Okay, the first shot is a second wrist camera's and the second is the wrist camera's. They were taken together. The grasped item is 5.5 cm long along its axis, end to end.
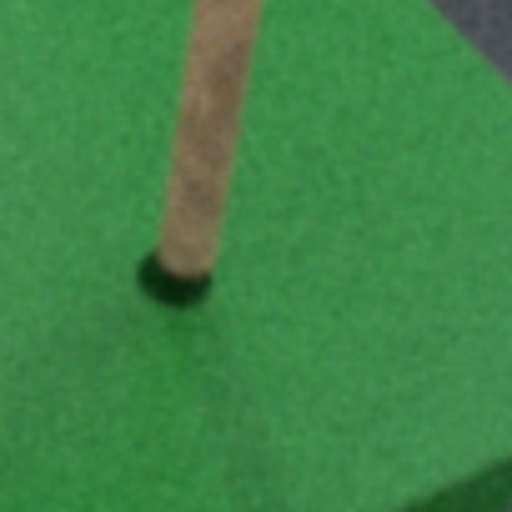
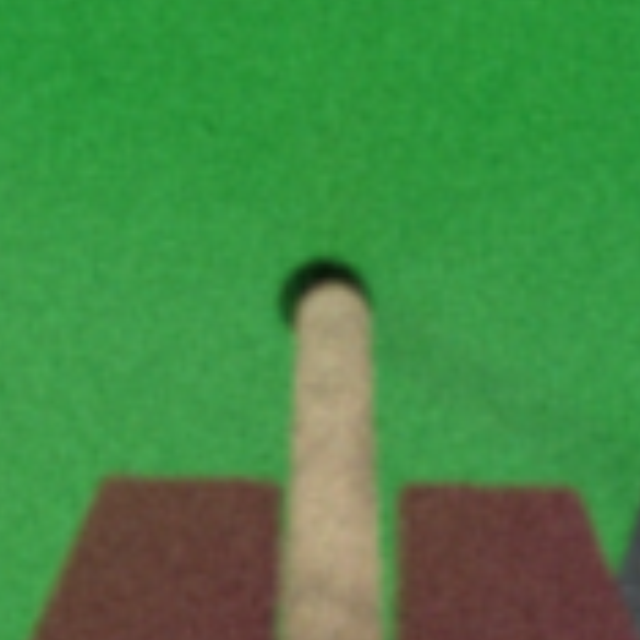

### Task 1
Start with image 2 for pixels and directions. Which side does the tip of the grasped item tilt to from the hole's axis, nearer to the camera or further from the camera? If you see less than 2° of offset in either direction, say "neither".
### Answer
neither
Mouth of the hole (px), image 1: [174, 277]
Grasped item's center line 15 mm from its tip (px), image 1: [209, 111]
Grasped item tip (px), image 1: [186, 254]
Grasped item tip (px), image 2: [333, 318]
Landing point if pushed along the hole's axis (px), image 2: [334, 299]
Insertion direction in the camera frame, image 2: [0.00, -0.18, 0.98]
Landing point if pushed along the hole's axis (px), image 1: [182, 280]
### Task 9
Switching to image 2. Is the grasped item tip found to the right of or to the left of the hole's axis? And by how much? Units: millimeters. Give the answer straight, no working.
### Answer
Right, 0.6 mm
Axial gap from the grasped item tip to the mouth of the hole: 3.0 mm
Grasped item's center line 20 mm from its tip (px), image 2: [333, 472]
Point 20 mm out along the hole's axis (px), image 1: [203, 86]
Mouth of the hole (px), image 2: [324, 302]
